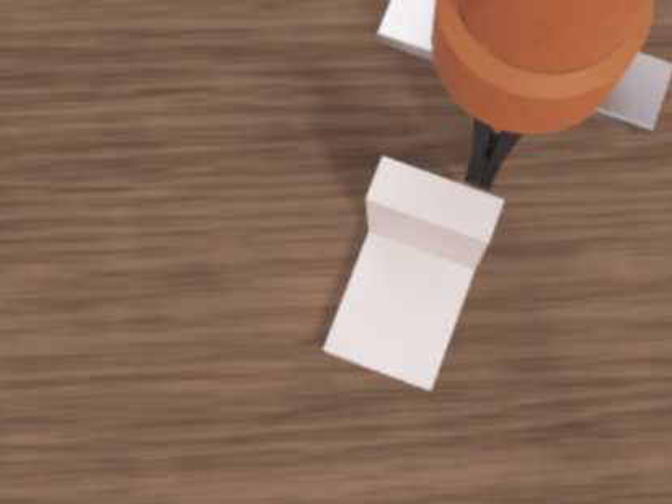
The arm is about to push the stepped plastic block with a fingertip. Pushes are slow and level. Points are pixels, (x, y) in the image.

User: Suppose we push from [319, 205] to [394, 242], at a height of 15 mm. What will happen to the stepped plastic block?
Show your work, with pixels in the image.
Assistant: In the image, it goes mostly right.
The center of mass is at [420, 250]. Projected to the push's height, it's at [419, 254].
The push's line passes through the center of mass.
Pushing right, through the center of mass, slides it with almost no turn.
Answer: It slides along with almost no turn.
